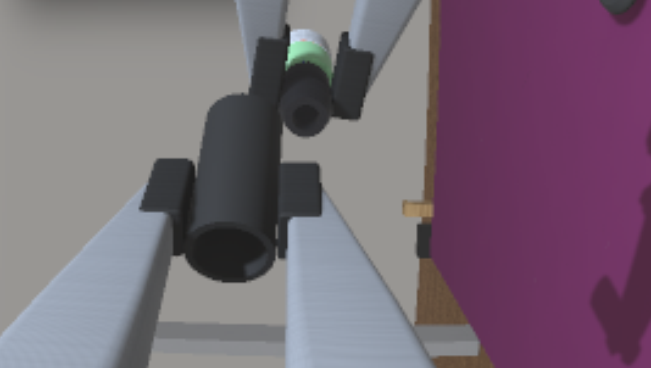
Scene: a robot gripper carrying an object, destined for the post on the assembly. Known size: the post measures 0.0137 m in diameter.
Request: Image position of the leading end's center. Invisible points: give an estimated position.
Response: [244, 123]
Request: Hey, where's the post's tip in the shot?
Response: [306, 117]
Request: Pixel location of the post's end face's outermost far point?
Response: [304, 137]
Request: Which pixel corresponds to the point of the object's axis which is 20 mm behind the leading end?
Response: [237, 185]
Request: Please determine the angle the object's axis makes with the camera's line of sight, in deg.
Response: 39
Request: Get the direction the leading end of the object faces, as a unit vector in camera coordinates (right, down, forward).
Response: [0.06, -0.64, 0.76]
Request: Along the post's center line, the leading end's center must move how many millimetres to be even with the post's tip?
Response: 17.6 mm
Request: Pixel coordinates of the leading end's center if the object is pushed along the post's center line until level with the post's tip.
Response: [248, 94]
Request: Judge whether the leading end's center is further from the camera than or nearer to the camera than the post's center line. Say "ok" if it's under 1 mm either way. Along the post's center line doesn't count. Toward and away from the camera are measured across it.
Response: nearer
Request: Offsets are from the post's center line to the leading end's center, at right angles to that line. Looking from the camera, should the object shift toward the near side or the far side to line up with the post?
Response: Far side
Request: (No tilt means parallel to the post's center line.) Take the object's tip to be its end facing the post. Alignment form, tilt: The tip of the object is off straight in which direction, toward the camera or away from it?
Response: The tip is off straight by 15° toward the camera.
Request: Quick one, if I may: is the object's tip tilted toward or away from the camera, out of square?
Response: Toward
